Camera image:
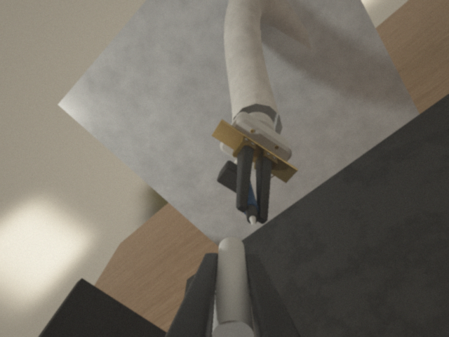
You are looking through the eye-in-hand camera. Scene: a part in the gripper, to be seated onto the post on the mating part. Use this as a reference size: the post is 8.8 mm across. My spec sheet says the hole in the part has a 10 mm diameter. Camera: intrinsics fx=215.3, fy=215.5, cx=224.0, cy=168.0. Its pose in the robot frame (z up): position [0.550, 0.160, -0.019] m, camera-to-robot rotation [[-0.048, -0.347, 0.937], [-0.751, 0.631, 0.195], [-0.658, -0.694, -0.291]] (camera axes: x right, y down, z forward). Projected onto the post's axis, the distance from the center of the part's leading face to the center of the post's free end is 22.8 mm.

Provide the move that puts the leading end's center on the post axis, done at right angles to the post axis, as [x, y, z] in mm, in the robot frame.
[-1.0, -11.3, -9.2]
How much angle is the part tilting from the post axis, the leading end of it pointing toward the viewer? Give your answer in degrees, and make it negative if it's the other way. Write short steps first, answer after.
If it were straight, the part would be seen about 36° from end-on
It's seen about 35° from end-on
Its back end leans 36 - 35 = 1° toward the viewer, so its leading end points away from the viewer
So: -1
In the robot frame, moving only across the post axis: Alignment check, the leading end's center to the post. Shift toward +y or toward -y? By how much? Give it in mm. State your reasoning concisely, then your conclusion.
Move to the right ≈ 14.6 mm, along [-0.06, -0.83, -0.56]
Move away from the viewer ≈ 1.3 mm, along [-0.09, 0.56, -0.82]
y: 14.6 × -0.83 + 1.3 × 0.56 = -11.4 mm
So: -y, 11.4 mm
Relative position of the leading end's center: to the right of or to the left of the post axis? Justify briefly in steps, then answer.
Leading end at (231, 247), post at (254, 225)
Gap along the axis ≈ 22.8 mm
Pushed straight on, it lands at (231, 225)
Its miss has a component of 22.8 px to the left
Scale that way ≈ 1.56 px/mm
Offset = 22.8 / 1.56 = 14.6 mm
So: left
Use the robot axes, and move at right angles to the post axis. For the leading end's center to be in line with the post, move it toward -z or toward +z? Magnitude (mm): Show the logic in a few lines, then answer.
Move to the right ≈ 14.6 mm, along [-0.06, -0.83, -0.56]
Move away from the viewer ≈ 1.3 mm, along [-0.09, 0.56, -0.82]
z: 14.6 × -0.56 + 1.3 × -0.82 = -9.2 mm
So: -z, 9.2 mm
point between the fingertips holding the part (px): (231, 257)
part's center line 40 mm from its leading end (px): (232, 314)
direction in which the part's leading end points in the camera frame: [0.02, -0.25, 0.97]
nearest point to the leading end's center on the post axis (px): (258, 247)
